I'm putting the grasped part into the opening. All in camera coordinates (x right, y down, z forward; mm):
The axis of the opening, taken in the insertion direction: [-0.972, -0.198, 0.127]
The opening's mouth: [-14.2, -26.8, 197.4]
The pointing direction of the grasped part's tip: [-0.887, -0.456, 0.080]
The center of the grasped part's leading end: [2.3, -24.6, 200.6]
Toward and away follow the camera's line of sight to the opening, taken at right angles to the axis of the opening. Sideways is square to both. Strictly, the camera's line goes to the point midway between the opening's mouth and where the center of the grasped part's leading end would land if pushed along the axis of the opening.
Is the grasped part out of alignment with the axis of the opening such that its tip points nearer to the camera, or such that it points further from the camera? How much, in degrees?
1° nearer
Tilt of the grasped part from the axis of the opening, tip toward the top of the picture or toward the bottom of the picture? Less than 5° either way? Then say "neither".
Up
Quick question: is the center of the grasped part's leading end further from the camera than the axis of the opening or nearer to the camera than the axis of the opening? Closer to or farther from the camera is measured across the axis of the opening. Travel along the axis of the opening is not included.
Further
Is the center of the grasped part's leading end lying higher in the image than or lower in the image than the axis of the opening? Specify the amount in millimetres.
1 mm higher
